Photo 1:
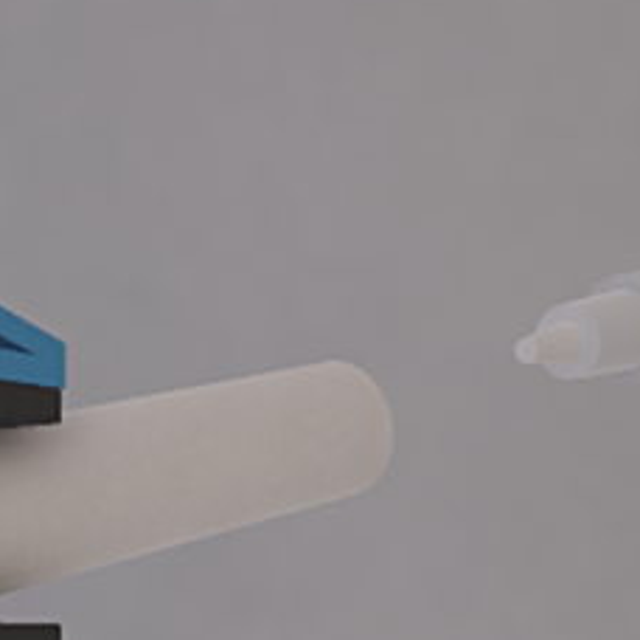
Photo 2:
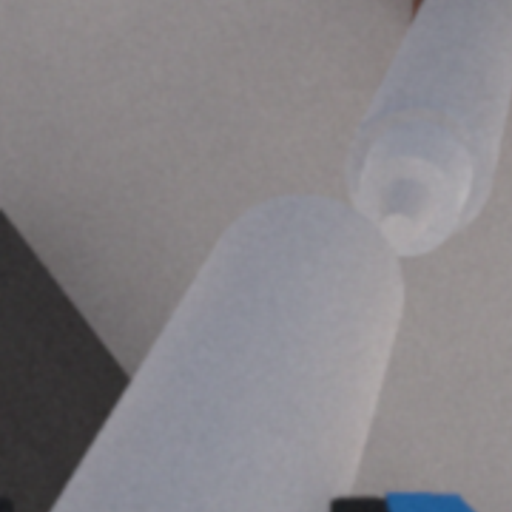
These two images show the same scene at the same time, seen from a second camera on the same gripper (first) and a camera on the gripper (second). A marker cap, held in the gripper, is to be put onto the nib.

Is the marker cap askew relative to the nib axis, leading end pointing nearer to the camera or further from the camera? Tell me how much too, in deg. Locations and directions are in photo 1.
0°
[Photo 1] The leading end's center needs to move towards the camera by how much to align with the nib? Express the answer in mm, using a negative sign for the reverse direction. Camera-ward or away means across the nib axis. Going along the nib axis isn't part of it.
3.0
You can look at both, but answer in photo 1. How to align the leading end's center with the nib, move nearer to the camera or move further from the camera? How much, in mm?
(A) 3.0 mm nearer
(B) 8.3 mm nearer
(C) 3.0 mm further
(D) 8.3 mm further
A
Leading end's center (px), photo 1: [340, 428]
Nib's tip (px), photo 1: [526, 350]
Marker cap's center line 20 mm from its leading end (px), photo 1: [183, 465]
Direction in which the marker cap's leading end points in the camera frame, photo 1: [0.68, -0.21, 0.70]
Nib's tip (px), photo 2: [397, 231]
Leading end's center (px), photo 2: [304, 289]
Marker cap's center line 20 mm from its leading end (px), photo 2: [258, 394]
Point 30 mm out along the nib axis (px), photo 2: [353, 355]
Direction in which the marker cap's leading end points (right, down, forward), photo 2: [0.21, -0.29, 0.93]
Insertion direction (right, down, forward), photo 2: [0.22, -0.28, 0.94]
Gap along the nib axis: 26.2 mm
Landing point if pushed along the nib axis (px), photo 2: [350, 190]
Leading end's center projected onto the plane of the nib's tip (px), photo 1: [506, 387]
